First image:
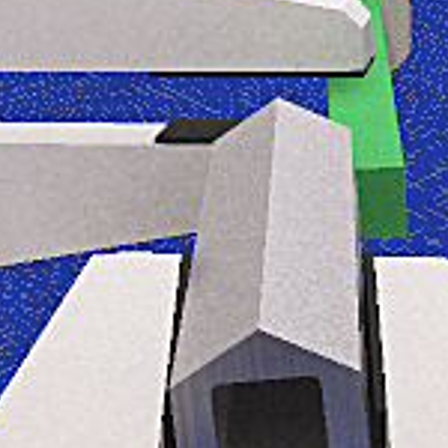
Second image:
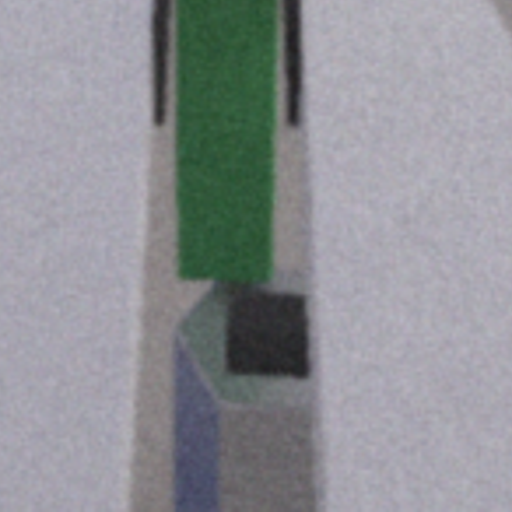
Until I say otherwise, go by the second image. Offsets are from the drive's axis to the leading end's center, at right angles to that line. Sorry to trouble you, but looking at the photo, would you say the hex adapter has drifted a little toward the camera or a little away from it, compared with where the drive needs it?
toward

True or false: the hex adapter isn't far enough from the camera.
True

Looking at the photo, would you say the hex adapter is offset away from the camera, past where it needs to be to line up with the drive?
No

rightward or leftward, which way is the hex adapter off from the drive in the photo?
rightward
